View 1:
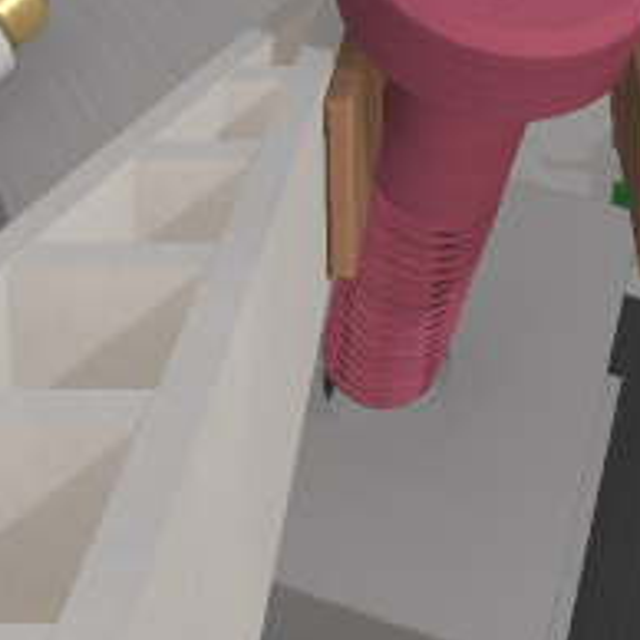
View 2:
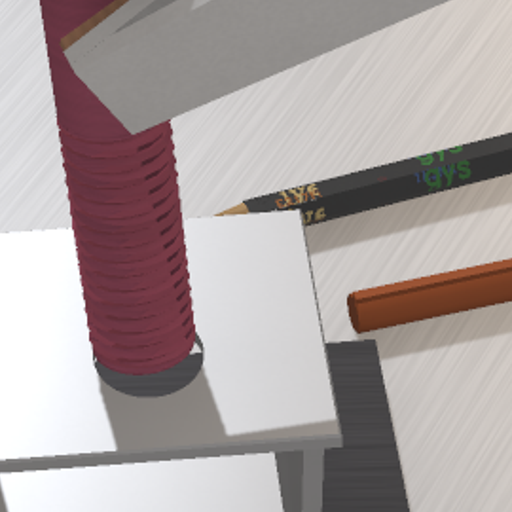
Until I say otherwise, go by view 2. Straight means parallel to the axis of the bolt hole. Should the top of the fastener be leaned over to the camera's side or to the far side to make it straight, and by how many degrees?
To the camera's side, 11 degrees.
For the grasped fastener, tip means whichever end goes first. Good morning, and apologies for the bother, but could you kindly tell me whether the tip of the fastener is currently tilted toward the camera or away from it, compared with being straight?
Toward
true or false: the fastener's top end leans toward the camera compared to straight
false
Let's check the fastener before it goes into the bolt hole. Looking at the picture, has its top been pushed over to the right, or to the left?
Left
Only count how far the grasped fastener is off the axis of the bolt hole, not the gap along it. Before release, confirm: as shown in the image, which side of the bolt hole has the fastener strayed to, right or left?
Left
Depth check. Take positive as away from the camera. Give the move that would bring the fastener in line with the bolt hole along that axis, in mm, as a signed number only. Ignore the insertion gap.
+0.7
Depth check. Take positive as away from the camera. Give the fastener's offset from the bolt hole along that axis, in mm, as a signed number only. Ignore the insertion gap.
-0.7
